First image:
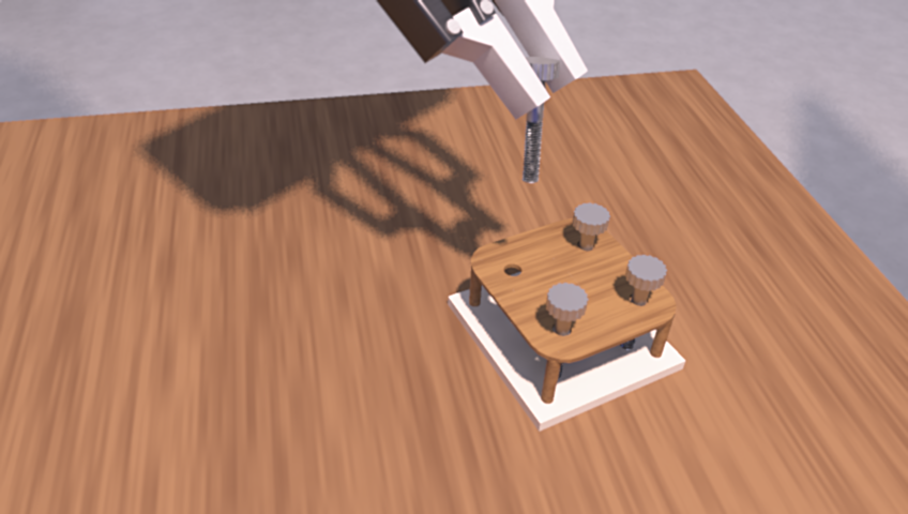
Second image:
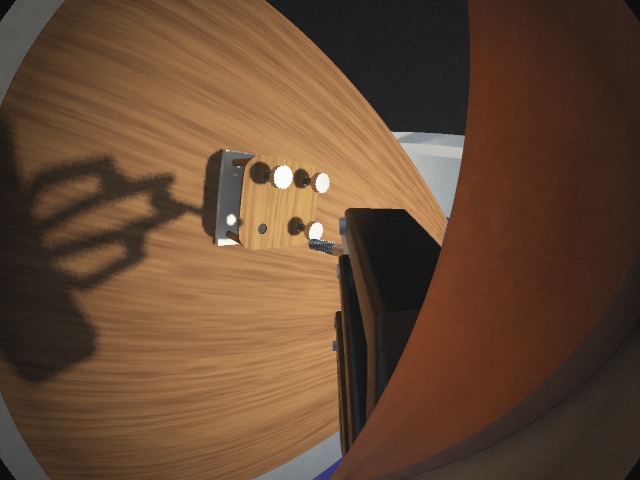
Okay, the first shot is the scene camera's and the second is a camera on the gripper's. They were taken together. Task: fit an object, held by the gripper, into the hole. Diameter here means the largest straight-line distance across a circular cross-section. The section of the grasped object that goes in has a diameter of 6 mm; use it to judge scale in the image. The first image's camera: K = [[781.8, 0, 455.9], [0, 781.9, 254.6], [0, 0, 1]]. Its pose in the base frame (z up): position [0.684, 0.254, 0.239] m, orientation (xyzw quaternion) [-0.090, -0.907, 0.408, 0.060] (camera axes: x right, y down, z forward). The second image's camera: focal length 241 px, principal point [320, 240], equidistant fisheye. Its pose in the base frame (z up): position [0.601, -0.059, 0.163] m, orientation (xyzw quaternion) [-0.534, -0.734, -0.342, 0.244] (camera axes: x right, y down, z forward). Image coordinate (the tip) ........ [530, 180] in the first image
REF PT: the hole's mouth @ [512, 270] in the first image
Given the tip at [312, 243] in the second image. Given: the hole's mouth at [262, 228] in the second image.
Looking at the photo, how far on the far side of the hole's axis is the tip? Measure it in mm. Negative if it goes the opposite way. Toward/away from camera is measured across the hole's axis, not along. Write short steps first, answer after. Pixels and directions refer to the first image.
The first image: tip at [530, 180], hole at [512, 270]
The second image: tip at [312, 243], hole at [262, 228]
Let g be the gap along the axis, d the offset away from the first image's camera, and s the offset to the right in the first image
s ≈ 2.7 mm
In the first image it looks 32.3 mm out along the axis: 0.74 g + 0.67 d = 32.3
In the second image it looks 28.3 mm out along the axis: 0.59 g - 0.78 d + 0.23 s = 28.3
Solving: g = 45.0 mm, d = -1.5 mm
=> -1.5
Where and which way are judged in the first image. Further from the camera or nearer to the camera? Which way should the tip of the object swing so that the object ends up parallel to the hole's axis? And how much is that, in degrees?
17 degrees further
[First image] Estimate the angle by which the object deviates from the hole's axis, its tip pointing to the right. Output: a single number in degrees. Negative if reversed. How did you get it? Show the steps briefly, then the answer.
Tip at [530, 180]
30 mm back along its center line: [536, 97]
If it were straight, that would be at [539, 107]
The difference has a component of 4.1 px to the left
At about 2.98 px/mm, that's 4.1 / 2.98 = 1.4 mm
Its rear end leans asin(1.4 / 30) = 3° that way, so its tip points to the right
=> 3
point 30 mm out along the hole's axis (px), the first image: [519, 210]
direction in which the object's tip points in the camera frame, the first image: [-0.03, 0.91, 0.40]
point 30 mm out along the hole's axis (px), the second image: [290, 239]
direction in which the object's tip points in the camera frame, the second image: [-0.53, -0.12, 0.84]
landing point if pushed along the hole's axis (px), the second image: [266, 226]
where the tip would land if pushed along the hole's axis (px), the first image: [519, 273]
